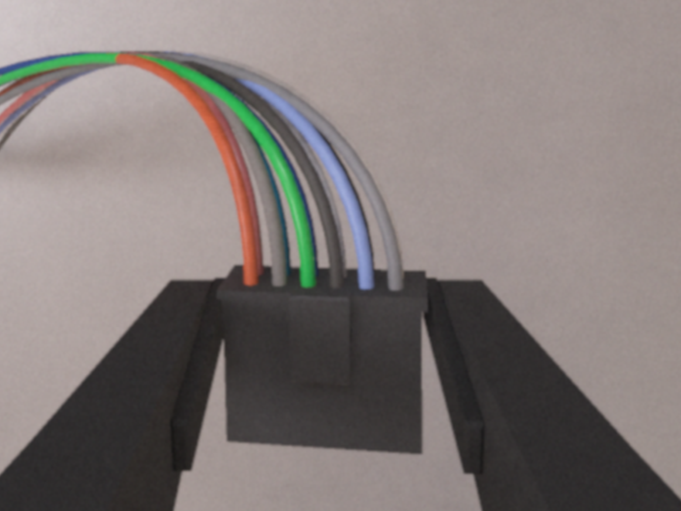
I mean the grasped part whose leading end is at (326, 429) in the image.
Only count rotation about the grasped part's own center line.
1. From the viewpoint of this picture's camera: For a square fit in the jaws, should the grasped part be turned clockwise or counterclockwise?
counterclockwise
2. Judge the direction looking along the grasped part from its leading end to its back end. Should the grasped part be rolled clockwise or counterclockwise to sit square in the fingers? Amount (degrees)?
6° clockwise
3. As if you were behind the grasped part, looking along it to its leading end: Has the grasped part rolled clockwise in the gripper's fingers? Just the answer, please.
yes
